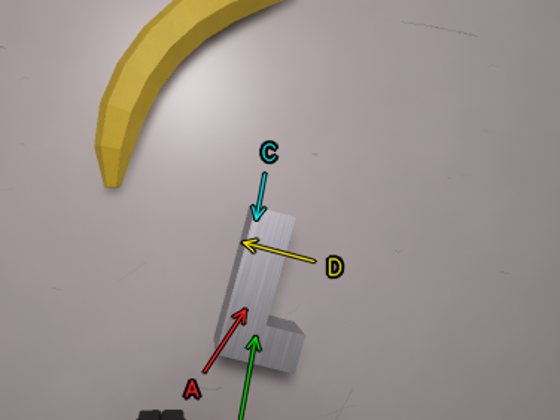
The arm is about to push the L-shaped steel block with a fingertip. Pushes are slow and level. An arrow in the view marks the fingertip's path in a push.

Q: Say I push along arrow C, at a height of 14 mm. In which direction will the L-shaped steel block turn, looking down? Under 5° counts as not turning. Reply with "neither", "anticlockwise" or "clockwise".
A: neither
